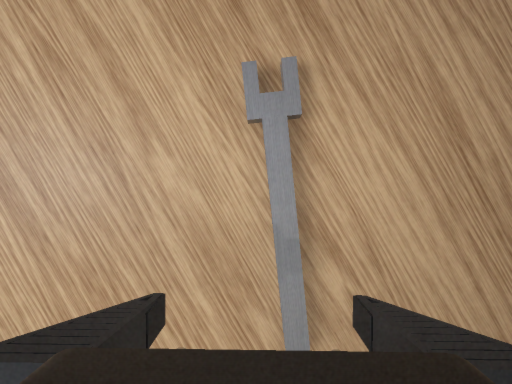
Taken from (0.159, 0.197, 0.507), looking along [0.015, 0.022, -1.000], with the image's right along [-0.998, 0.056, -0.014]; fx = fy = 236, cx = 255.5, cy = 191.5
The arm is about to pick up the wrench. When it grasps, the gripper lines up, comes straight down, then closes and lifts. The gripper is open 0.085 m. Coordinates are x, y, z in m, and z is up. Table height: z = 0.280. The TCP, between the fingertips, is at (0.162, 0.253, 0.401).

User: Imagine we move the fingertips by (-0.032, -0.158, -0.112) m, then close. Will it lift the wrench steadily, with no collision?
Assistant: No.

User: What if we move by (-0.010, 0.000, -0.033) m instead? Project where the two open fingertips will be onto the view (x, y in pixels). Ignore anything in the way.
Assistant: (204, 279) and (347, 280)

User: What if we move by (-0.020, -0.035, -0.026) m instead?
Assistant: (216, 222) and (367, 223)

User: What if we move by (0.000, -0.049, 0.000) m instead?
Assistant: (158, 202) and (347, 203)

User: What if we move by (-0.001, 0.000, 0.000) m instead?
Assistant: (167, 308) and (353, 310)

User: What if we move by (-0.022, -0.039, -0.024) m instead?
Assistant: (217, 215) and (372, 216)
